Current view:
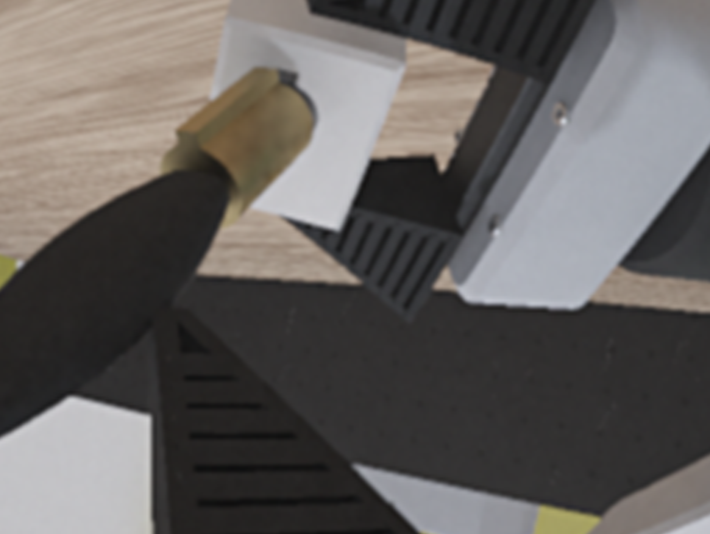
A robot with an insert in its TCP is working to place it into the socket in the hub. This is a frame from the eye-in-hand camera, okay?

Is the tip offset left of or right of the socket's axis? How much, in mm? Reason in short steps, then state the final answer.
Tip at (276, 117), socket at (276, 114)
Gap along the axis ≈ 4.2 mm
Pushed straight in, it lands at (279, 104)
Its miss has a component of 1.2 px right
Scale that way ≈ 5.39 px/mm
Offset = 1.2 / 5.39 = 0.2 mm
So: 0.2 mm right
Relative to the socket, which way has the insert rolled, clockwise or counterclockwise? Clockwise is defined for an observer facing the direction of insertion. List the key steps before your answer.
Across its tip, its midline runs from (268, 74) to (284, 159)
Matched to the socket, that would run from (287, 79) to (266, 153)
So it's rolled about 25° counterclockwise
So: Counterclockwise
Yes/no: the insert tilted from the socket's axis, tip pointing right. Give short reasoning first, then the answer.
Tip at (276, 117)
50 mm back along its center line: (102, 279)
If it were straight, that would be at (232, 341)
The difference has a component of 140.6 px left
At about 7.16 px/mm, that's 140.6 / 7.16 = 19.6 mm
Its rear end leans asin(19.6 / 50) = 23° that way, so its tip points right
So: Yes
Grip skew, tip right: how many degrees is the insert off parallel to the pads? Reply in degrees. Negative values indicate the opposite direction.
+38
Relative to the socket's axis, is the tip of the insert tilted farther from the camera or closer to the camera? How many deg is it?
3° farther
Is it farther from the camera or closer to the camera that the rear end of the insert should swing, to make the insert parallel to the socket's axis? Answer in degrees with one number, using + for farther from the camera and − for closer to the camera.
+3
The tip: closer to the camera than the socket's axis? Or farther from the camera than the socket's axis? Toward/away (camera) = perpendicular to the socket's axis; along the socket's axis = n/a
Closer
